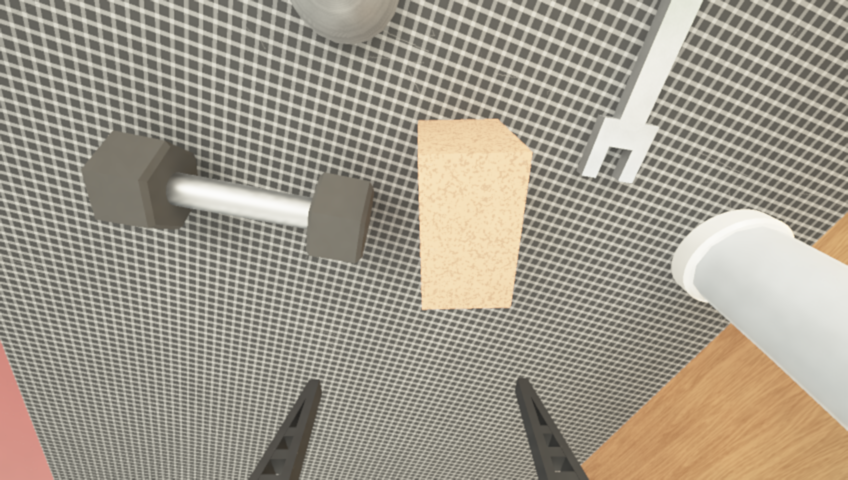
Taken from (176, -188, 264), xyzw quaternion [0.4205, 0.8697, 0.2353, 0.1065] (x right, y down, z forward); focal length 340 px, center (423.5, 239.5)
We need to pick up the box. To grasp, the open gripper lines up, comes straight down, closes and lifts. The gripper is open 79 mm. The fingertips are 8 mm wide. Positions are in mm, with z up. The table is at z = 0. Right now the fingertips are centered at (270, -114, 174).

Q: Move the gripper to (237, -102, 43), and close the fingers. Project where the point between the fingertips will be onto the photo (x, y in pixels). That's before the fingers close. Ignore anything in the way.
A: (462, 208)

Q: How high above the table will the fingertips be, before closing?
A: 43 mm

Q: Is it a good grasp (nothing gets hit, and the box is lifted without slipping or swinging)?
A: Yes.

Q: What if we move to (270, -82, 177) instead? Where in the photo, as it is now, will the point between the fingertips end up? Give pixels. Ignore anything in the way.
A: (479, 422)

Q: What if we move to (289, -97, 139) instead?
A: (423, 358)

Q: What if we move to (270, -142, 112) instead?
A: (378, 264)
